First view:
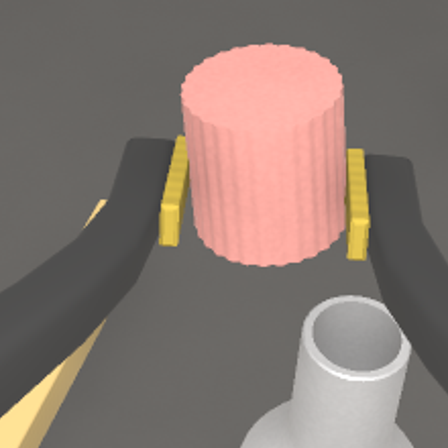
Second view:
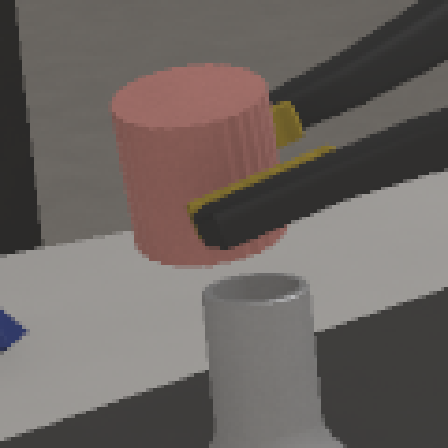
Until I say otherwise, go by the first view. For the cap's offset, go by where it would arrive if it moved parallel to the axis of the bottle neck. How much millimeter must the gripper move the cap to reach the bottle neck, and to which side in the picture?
13.3 mm to the right

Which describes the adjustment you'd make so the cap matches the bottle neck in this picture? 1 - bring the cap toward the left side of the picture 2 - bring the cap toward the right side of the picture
2

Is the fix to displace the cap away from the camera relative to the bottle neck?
No

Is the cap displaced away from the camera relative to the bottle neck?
Yes

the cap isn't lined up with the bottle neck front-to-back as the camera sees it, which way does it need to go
forward, toward the camera

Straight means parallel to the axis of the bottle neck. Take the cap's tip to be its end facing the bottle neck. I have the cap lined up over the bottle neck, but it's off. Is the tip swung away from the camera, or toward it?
Toward the camera.

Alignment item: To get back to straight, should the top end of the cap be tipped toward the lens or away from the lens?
The top end should be tipped 5° toward the lens.

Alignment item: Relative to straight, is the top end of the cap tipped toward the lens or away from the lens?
The top end is tipped 5° away from the lens.

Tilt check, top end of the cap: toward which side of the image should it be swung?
Right

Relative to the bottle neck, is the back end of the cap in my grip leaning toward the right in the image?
No

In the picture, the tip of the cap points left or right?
right
